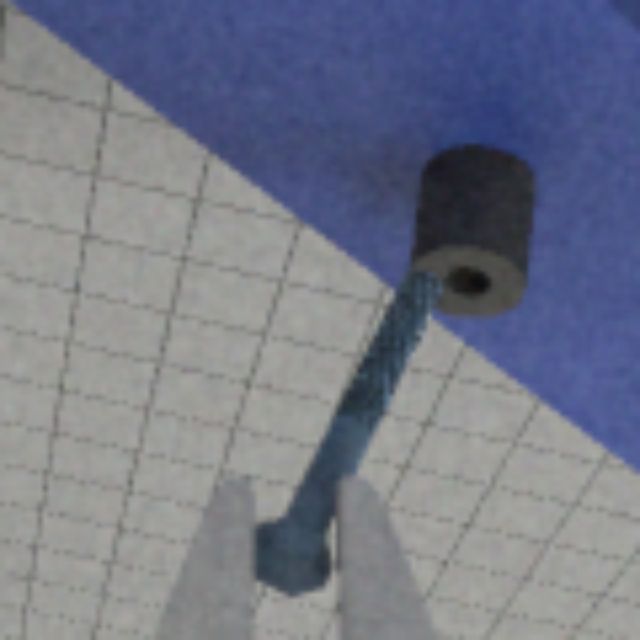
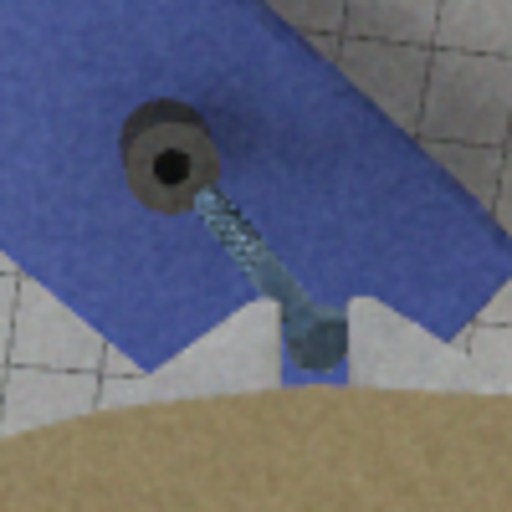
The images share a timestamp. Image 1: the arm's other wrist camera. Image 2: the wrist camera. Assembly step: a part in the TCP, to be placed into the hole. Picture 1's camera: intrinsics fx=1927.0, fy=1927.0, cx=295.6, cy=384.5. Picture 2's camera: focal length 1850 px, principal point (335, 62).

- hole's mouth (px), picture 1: (466, 283)
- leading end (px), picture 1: (422, 284)
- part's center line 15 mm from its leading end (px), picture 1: (347, 438)
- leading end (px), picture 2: (210, 202)
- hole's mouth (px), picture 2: (172, 168)
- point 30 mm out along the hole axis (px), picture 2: (206, 277)
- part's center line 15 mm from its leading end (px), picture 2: (271, 278)
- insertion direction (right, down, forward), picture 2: [-0.17, -0.21, 0.96]
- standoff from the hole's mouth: 0.2 cm
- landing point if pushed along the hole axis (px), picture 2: (207, 194)
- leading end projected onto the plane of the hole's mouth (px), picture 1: (426, 257)
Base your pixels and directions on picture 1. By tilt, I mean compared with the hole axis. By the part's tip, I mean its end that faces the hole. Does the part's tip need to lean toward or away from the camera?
It needs to lean toward the camera.
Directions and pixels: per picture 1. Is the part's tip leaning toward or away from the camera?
It's leaning away from the camera.
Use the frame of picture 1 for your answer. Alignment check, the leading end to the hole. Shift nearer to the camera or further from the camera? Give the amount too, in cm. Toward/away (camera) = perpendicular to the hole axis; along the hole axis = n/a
0.3 cm further
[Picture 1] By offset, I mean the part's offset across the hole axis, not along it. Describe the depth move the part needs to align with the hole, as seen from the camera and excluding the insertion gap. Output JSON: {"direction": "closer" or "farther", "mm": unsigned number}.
{"direction": "farther", "mm": 3}
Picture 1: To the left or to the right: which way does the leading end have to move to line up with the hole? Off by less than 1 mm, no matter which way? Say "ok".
right
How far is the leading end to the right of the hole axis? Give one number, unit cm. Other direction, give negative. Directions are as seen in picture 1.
-0.3
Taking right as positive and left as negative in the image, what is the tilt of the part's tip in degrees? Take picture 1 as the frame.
13°
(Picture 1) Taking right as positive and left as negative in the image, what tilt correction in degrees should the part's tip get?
-13°
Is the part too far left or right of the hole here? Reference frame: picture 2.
right
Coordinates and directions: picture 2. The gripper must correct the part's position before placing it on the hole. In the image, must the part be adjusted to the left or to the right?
To the left
